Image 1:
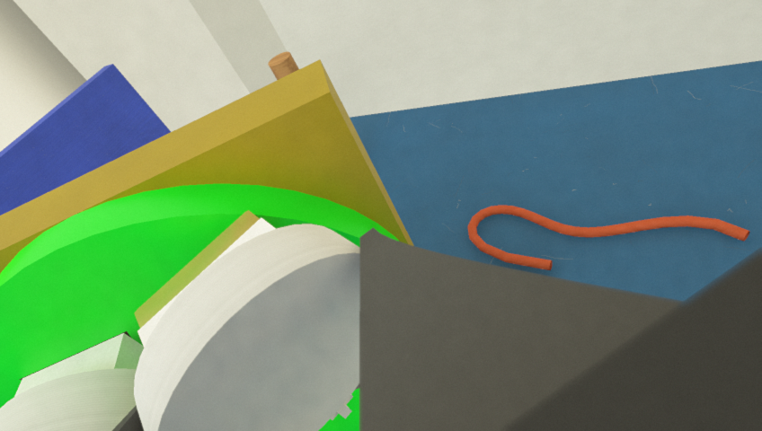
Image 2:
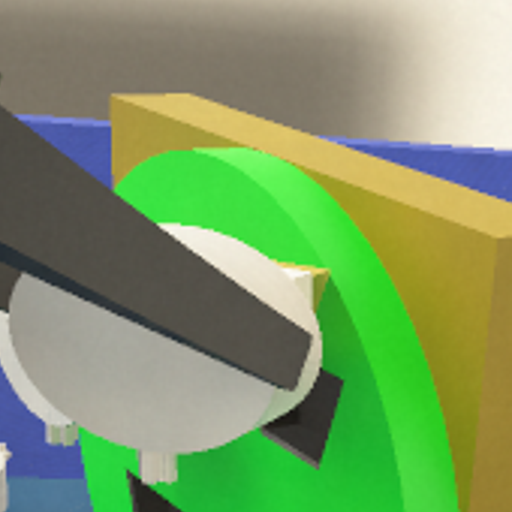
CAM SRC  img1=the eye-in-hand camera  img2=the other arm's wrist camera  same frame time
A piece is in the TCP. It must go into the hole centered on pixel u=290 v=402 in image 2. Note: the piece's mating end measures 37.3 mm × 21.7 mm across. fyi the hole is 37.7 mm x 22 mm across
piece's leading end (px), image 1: (219, 281)
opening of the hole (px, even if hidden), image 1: (267, 298)
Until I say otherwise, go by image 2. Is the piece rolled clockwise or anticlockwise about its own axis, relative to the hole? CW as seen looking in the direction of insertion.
anticlockwise
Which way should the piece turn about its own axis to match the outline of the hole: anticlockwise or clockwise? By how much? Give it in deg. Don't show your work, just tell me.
clockwise, 3°
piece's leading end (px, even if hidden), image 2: (253, 307)
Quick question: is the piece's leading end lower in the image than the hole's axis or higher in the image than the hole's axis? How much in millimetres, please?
higher, 22 mm
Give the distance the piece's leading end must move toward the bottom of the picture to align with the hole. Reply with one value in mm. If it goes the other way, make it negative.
22
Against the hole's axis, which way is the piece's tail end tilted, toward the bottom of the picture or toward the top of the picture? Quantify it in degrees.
down, 7°
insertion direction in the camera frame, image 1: [-0.21, -0.63, 0.75]
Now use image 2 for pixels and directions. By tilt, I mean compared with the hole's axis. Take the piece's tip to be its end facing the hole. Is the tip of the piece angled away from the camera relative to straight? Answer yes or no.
yes
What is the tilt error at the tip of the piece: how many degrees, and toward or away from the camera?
29° away from the camera
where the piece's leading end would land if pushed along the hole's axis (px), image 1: (221, 257)
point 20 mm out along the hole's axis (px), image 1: (268, 350)
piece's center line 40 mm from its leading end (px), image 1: (282, 359)
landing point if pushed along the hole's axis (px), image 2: (289, 302)
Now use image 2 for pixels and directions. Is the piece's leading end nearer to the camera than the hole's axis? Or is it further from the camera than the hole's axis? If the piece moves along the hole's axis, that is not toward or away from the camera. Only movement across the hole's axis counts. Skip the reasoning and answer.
nearer
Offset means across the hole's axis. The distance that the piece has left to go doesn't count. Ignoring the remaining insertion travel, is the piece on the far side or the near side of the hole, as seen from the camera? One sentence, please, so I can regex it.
It is on the near side.
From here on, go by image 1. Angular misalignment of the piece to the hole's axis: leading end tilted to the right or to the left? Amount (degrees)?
left, 22°
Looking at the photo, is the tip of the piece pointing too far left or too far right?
It's pointing too far left.
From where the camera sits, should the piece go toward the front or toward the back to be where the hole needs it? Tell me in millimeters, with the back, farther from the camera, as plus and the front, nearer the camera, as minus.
+18 mm
